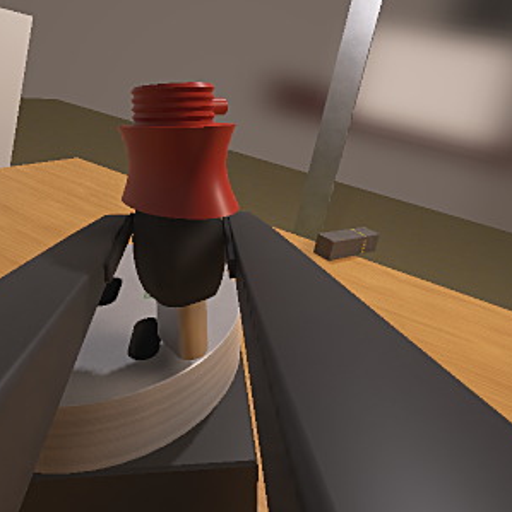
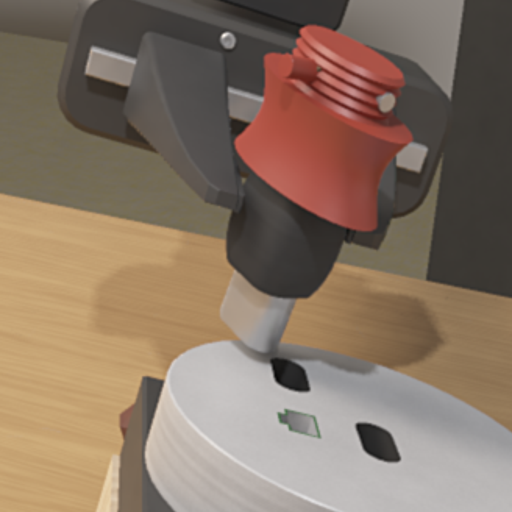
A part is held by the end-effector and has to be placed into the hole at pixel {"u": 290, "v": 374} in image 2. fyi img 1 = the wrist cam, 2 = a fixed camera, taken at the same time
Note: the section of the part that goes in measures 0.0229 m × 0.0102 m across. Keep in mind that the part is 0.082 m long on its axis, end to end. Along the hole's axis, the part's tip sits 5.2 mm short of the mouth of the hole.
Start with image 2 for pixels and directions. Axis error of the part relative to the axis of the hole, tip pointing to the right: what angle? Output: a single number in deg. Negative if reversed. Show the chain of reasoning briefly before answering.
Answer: Tip at (247, 332)
50 mm back along its center line: (309, 168)
If it were straight, that would be at (301, 161)
The difference has a component of 9.9 px to the right
At about 3.81 px/mm, that's 9.9 / 3.81 = 2.6 mm
Its tail end leans asin(2.6 / 50) = 3° that way, so its tip points to the left
=> -3
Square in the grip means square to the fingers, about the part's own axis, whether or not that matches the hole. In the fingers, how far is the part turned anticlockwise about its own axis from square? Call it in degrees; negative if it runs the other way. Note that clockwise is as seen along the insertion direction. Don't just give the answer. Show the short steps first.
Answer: Across its tip, its midline runs from (233, 331) to (261, 332)
Square in the fingers, that would run from (230, 327) to (264, 336)
So it's rolled about 30° anticlockwise
=> 30
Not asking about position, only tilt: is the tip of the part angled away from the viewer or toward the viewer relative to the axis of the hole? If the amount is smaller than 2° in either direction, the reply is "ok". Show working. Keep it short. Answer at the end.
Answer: Tip at (247, 332)
50 mm back along its center line: (309, 168)
If it were straight, that would be at (301, 161)
The difference has a component of 3.5 px toward the viewer
At about 0.77 px/mm, that's 3.5 / 0.77 = 4.5 mm
Its tail end leans asin(4.5 / 50) = 5° that way, so its tip points away from the viewer
=> Away
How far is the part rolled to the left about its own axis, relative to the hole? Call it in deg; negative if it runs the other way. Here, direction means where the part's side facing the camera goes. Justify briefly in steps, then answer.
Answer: Across its tip, its midline runs from (233, 331) to (261, 332)
Matched to the hole, that would run from (230, 327) to (264, 336)
So it's rolled about 31° to the right
=> -31
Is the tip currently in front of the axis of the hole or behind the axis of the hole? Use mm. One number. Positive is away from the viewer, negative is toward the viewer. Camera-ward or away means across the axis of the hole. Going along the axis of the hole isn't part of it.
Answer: 8.0
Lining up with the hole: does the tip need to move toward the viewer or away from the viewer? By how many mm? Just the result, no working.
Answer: Toward, 8.0 mm
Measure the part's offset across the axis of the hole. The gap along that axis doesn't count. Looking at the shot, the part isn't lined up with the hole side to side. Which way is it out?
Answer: Left
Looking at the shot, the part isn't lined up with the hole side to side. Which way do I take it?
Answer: Right
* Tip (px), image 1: (182, 342)
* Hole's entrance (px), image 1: (146, 337)
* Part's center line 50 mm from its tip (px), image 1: (175, 188)
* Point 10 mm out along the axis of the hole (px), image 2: (301, 341)
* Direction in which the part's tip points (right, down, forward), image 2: [-0.34, 0.83, 0.45]
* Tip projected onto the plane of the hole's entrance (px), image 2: (242, 348)
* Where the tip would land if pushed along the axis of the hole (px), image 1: (182, 356)
